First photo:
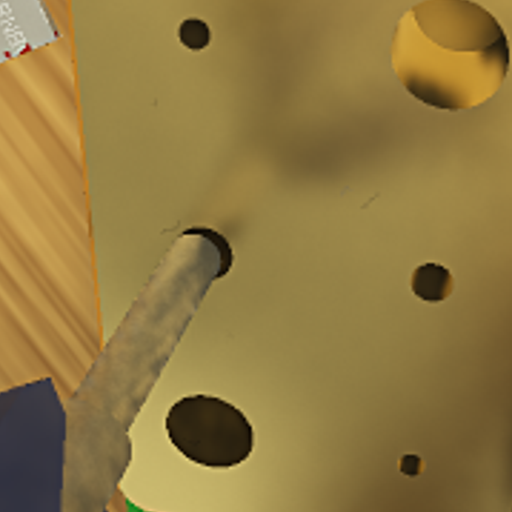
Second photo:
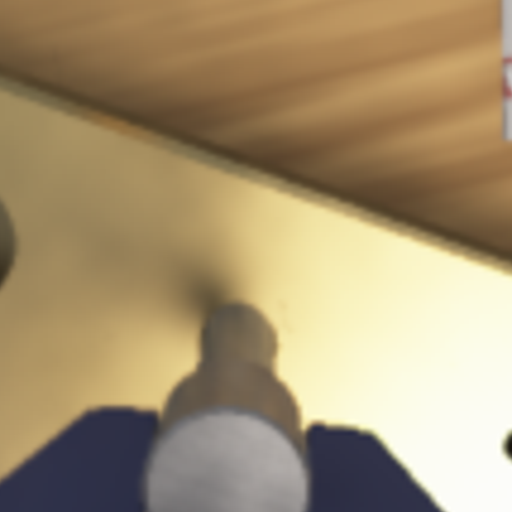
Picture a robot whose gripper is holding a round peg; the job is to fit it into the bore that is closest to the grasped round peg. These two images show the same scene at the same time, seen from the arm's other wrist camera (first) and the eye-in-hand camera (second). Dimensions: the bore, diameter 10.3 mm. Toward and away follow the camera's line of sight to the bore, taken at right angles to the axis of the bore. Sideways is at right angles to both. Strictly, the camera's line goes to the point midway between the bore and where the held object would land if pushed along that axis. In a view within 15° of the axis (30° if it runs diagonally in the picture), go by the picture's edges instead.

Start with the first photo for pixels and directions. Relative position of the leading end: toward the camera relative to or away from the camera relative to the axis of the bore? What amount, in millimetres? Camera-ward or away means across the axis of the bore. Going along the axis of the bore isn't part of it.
Away, 0.9 mm
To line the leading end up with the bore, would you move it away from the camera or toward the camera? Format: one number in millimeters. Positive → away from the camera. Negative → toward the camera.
-0.9
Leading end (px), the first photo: (195,257)
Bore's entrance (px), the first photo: (203,253)
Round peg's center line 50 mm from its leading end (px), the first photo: (85,438)
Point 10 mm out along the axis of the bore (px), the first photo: (186,283)
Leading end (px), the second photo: (239,338)
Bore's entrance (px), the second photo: (238,346)
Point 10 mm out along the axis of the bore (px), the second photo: (237,360)
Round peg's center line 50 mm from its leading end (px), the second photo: (231,430)
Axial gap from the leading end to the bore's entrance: 1.0 mm
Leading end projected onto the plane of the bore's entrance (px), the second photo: (239,336)
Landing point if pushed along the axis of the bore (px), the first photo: (197,254)
